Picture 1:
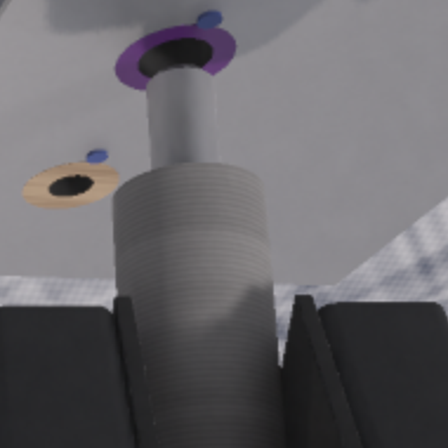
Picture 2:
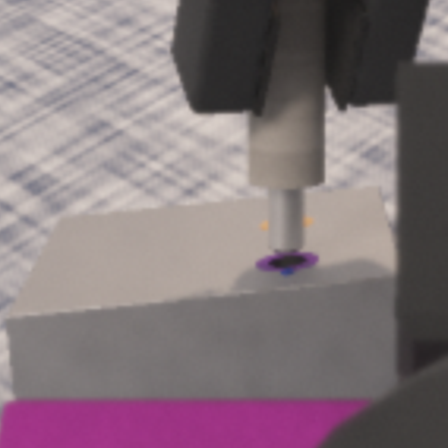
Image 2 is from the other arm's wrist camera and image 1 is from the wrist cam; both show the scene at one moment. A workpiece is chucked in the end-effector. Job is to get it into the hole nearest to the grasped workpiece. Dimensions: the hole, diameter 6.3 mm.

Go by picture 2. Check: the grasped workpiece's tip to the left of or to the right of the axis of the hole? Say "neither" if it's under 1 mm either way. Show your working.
Tip at [286, 251], hole at [287, 261]
Gap along the axis ≈ 1.7 mm
Pushed straight in, it lands at [287, 261]
Its miss has a component of 0.3 px to the left
Scale that way ≈ 6.44 px/mm
Offset = 0.3 / 6.44 = 0.0 mm
So: neither
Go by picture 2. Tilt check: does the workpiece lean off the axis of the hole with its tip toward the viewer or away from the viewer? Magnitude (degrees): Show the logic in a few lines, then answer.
If it were straight, the workpiece would be seen about 74° from end-on
It's seen about 76° from end-on
Its tail end leans 76 - 74 = 2° away from the viewer, so its tip points toward the viewer
So: toward, 2°
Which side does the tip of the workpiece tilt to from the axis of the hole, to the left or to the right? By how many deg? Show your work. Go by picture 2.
Tip at [286, 251]
30 mm back along its center line: [286, 59]
If it were straight, that would be at [268, 61]
The difference has a component of 18.1 px to the right
At about 6.5 px/mm, that's 18.1 / 6.5 = 2.8 mm
Its tail end leans asin(2.8 / 30) = 5° that way, so its tip points to the left
So: left, 5°
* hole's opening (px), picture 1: [175, 58]
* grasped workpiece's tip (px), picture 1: [179, 76]
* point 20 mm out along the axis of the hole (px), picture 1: [216, 278]
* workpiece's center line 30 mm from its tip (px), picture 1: [202, 422]
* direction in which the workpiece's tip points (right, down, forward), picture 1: [0.00, -0.95, 0.30]
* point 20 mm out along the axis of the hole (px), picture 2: [276, 135]
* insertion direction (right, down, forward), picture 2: [0.08, 0.99, 0.09]
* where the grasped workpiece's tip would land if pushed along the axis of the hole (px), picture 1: [176, 58]
